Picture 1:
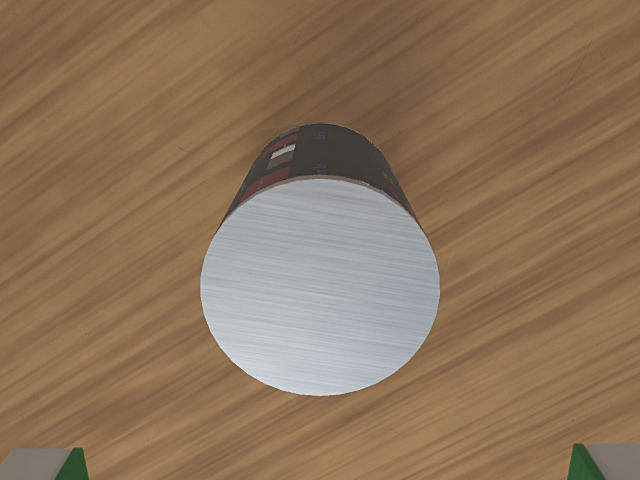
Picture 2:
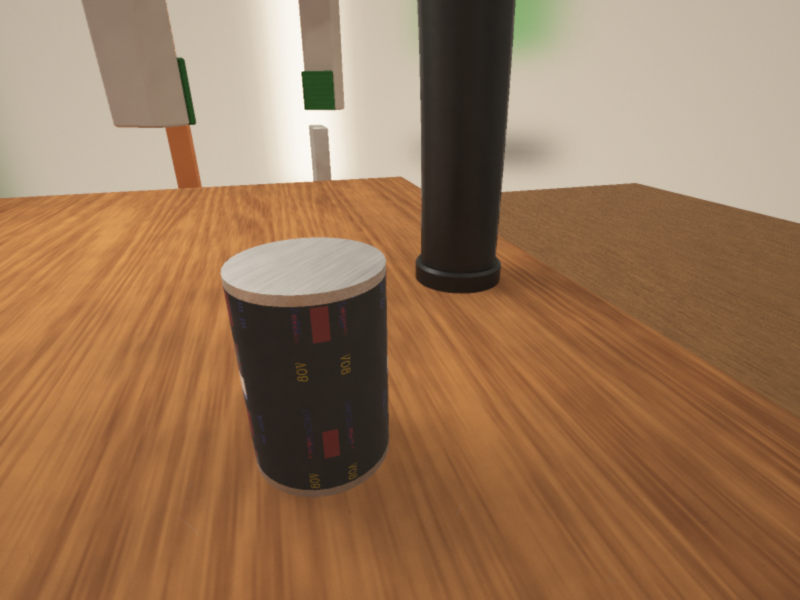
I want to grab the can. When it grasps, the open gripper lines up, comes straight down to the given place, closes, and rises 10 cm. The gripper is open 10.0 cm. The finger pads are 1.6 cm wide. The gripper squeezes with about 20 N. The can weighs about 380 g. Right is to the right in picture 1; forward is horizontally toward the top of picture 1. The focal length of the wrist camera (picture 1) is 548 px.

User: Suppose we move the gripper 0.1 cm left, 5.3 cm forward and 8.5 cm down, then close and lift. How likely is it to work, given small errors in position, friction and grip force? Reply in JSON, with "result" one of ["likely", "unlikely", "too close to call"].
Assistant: {"result": "unlikely"}

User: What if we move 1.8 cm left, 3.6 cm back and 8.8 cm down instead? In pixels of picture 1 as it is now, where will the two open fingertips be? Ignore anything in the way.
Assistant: [147, 377] and [408, 374]

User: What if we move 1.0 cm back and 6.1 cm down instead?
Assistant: [170, 357] and [481, 354]

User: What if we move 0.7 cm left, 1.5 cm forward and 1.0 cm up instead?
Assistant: [22, 453] and [565, 448]

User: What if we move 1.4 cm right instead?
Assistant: [154, 477] and [632, 473]

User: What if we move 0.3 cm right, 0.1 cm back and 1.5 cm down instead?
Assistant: [128, 433] and [551, 429]

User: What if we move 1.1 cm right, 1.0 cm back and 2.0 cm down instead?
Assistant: [172, 450] and [571, 446]

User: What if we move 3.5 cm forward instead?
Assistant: [62, 330] and [596, 324]
